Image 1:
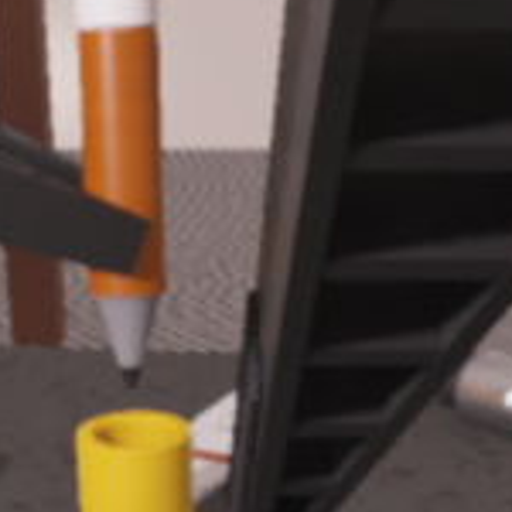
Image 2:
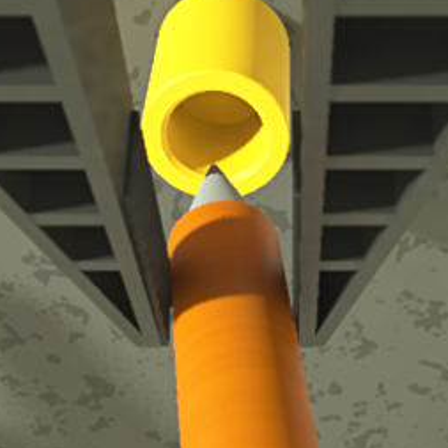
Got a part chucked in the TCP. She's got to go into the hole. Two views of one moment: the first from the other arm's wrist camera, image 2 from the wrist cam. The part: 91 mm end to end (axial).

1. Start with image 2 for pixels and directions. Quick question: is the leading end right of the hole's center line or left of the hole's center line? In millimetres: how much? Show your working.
Leading end at (213, 168), hole at (215, 138)
Gap along the axis ≈ 10.9 mm
Pushed straight in, it lands at (216, 137)
Its miss has a component of 1.2 px right
Scale that way ≈ 5.2 px/mm
Offset = 1.2 / 5.2 = 0.2 mm
Answer: 0.2 mm right
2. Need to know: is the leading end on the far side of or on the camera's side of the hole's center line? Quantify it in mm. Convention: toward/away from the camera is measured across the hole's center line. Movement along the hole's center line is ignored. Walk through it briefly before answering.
Image 2: leading end at (213, 168), hole at (215, 138)
Image 1: leading end at (131, 388), hole at (134, 430)
Let g be the gap along the axis, d the offset away from image 2's camera, and s the offset to the right in image 2
s ≈ 0.2 mm
In image 2 it looks 5.6 mm out along the axis: 0.52 g + 0.85 d = 5.6
In image 1 it looks 10.3 mm out along the axis: 0.94 g - 0.05 d + 0.35 s = 10.3
Solving: g = 10.9 mm, d = -0.1 mm
Answer: 0.1 mm to the camera's side
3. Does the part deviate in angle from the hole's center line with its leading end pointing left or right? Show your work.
Leading end at (213, 168)
50 mm back along its center line: (237, 352)
If it were straight, that would be at (196, 353)
The difference has a component of 40.6 px right
At about 6.69 px/mm, that's 40.6 / 6.69 = 6.1 mm
Its tail end leans asin(6.1 / 50) = 7° that way, so its leading end points left
Answer: Left
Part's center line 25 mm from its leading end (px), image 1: (127, 285)
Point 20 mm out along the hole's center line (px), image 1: (130, 352)
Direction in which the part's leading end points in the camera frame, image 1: [0.03, 0.95, 0.32]
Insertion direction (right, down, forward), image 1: [0.04, 0.90, 0.43]
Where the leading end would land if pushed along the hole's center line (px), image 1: (133, 430)
